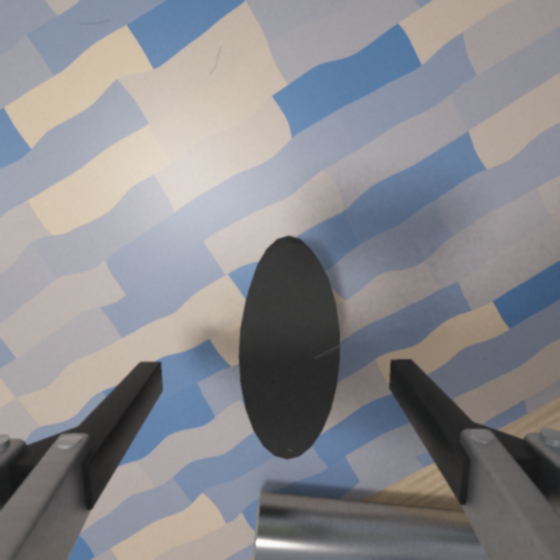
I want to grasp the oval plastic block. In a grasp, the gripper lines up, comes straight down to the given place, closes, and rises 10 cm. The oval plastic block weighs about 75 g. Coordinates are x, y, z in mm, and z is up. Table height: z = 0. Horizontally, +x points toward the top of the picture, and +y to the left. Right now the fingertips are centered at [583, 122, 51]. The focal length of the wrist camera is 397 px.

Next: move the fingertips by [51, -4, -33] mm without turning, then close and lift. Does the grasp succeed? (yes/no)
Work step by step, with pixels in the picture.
Open fingertips: [188, 218] and [382, 217]
Their height above the table: 17 mm
Way in: clear.
Between the pads: nothing. They close 3 mm to the side of it.
Answer: no
